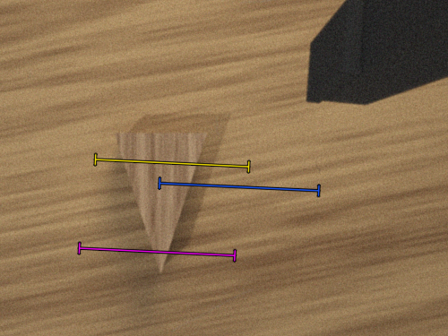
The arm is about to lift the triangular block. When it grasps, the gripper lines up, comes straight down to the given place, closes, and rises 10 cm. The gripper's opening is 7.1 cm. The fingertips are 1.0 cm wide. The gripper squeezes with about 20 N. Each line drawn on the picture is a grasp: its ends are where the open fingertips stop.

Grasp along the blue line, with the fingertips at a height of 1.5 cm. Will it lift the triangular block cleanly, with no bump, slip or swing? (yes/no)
no
